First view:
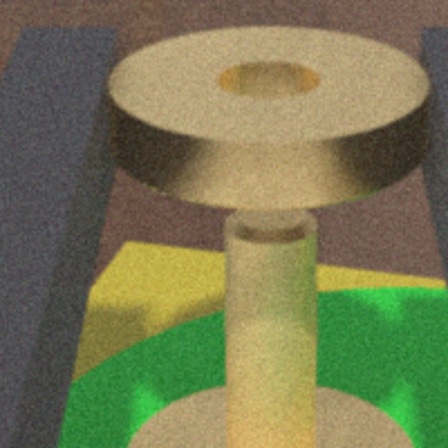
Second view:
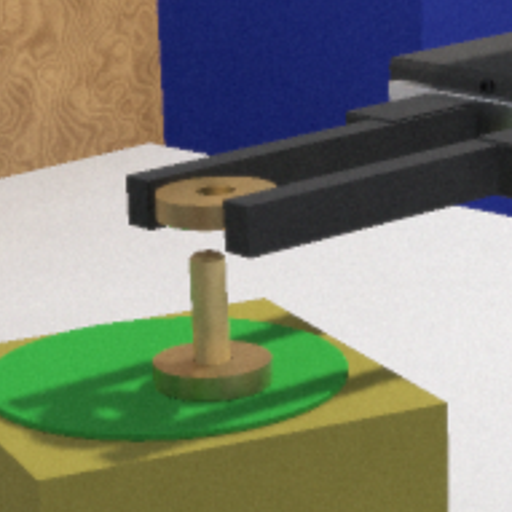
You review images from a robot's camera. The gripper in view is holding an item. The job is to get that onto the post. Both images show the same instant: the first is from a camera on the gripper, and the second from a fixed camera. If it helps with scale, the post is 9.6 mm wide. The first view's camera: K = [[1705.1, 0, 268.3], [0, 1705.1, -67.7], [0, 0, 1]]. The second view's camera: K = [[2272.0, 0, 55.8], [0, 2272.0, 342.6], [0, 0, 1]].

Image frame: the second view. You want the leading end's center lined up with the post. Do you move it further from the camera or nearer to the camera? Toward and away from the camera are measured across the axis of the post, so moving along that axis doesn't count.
Nearer
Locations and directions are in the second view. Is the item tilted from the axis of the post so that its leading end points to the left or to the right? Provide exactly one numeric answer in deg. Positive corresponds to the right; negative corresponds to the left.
0
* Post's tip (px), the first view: (271, 214)
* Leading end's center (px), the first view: (268, 142)
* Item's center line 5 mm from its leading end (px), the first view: (268, 96)
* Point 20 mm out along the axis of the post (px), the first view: (271, 31)
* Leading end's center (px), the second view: (216, 215)
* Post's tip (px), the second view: (206, 253)
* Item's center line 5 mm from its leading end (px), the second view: (215, 197)
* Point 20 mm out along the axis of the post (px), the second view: (203, 178)
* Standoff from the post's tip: 9.5 mm
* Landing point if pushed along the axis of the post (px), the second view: (218, 250)
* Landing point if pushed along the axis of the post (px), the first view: (268, 229)
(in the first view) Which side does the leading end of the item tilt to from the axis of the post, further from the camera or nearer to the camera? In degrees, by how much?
0 degrees
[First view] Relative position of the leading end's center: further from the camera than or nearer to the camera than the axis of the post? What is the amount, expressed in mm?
Nearer, 3.6 mm
